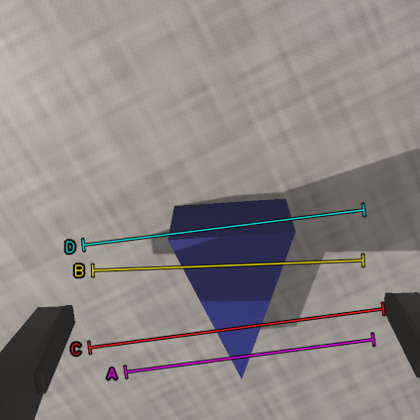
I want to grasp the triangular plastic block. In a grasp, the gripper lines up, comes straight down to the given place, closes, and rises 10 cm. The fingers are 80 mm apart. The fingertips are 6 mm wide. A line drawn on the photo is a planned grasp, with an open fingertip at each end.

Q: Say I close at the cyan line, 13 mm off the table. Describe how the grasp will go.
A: It's held firmly, and lifts cleanly.
